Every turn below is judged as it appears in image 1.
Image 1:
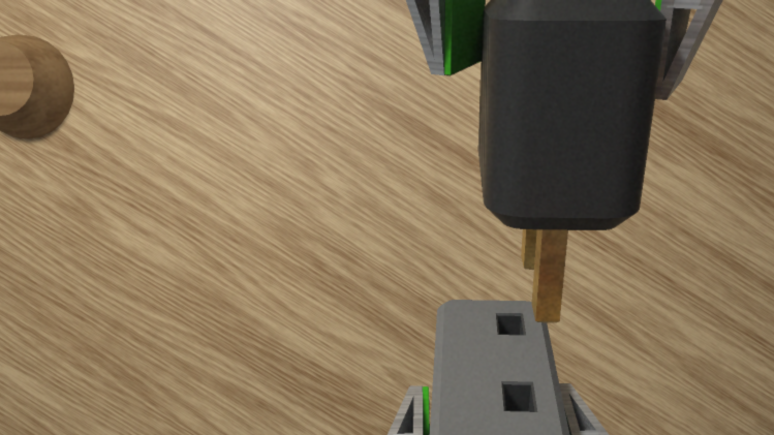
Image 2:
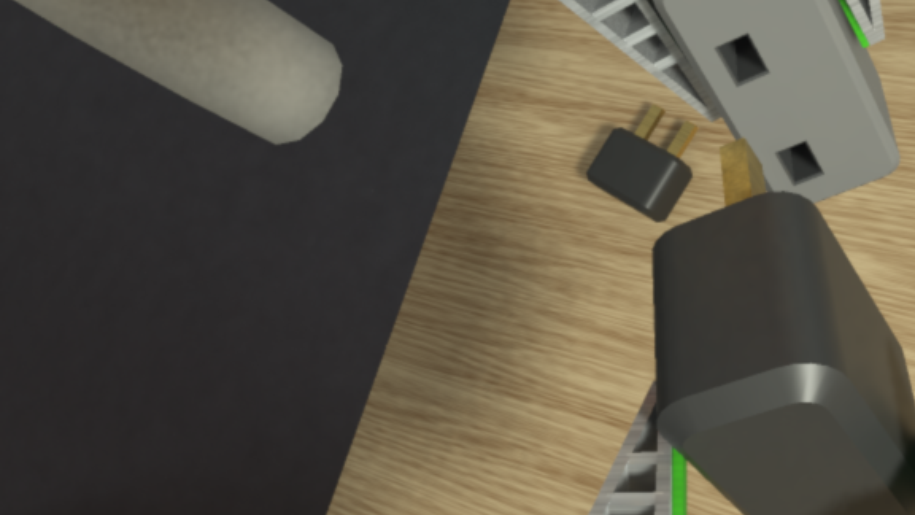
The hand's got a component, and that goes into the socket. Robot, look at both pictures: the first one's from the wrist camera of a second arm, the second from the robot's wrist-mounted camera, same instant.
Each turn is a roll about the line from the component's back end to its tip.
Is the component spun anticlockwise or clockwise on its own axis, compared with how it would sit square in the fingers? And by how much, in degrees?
25° anticlockwise
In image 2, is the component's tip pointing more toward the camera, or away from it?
away
